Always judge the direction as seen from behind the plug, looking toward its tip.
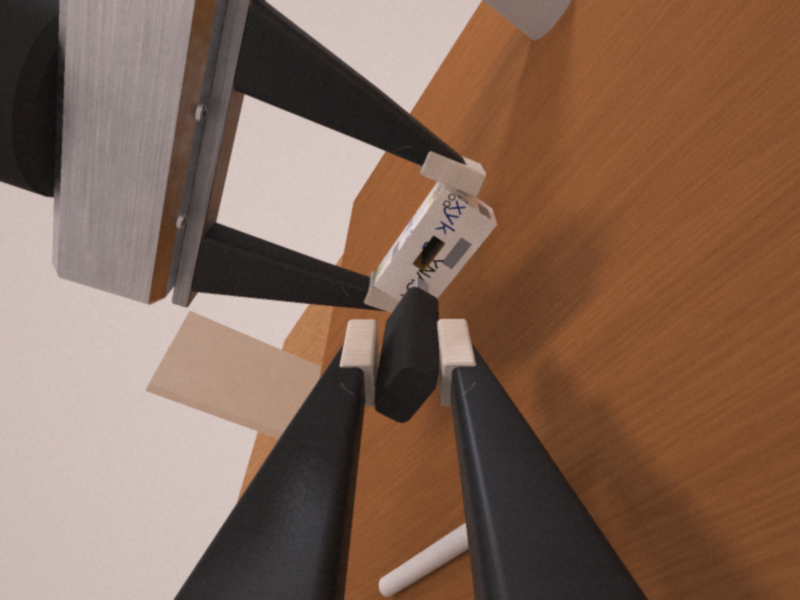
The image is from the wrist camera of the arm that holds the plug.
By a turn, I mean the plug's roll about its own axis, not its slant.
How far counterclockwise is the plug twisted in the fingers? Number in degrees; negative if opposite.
-32
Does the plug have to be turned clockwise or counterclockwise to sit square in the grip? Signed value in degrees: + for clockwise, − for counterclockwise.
-32
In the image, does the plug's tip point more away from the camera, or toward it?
away
